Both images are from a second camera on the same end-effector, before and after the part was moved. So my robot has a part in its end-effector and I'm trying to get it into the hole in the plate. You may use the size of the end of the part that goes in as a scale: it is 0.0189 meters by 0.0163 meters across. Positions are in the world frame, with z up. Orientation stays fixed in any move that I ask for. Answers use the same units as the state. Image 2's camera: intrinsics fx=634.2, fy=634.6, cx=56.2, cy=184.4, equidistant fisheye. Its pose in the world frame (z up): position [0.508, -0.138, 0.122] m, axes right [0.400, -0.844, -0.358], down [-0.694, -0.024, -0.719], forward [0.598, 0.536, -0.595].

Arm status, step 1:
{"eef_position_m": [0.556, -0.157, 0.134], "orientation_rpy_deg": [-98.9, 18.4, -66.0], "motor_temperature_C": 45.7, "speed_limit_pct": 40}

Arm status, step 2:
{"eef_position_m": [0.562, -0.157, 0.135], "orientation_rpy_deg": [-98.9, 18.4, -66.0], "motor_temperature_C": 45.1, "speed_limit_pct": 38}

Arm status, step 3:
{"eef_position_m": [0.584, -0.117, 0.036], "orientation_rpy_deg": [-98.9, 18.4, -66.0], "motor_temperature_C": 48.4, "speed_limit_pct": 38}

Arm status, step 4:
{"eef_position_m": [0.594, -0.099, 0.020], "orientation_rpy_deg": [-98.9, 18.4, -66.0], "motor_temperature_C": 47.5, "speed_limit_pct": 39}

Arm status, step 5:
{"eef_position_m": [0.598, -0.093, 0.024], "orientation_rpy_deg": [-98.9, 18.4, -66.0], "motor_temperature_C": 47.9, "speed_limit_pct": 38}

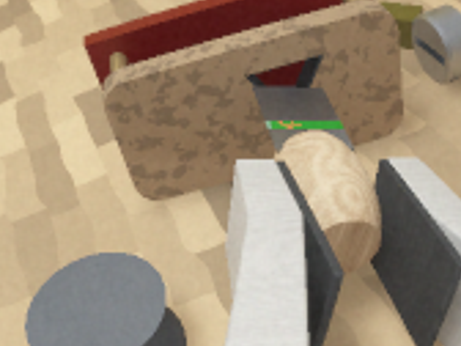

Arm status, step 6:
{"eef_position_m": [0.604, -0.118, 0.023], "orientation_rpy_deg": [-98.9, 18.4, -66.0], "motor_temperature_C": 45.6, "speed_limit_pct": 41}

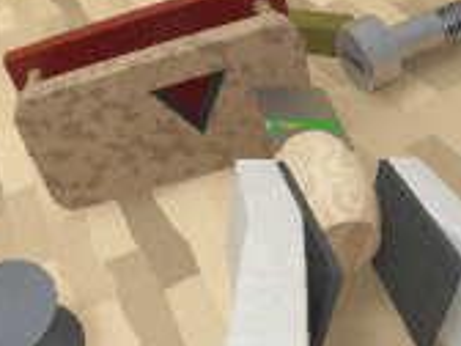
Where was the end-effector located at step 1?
[0.556, -0.157, 0.134]
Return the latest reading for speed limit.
41%
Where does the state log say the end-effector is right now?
[0.604, -0.118, 0.023]
